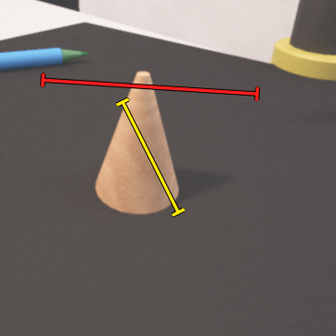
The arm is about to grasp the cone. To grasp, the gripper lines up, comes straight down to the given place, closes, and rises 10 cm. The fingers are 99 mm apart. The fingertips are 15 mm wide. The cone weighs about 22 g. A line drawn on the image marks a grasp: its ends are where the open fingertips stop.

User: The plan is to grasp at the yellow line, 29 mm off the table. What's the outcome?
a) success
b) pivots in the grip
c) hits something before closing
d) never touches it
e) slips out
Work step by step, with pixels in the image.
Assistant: Open fingertips: [122, 102] and [178, 212]
Way in: clear.
The fingers overlap it by 34 mm from their tips.
Width at the pads: 25 mm
Once gripped, the pads press on it about 15° from head-on.
Weight: about 22 g
Center of mass: [138, 157], 1 mm horizontally from the middle of where it's gripped
The pads can hold that.
Answer: a
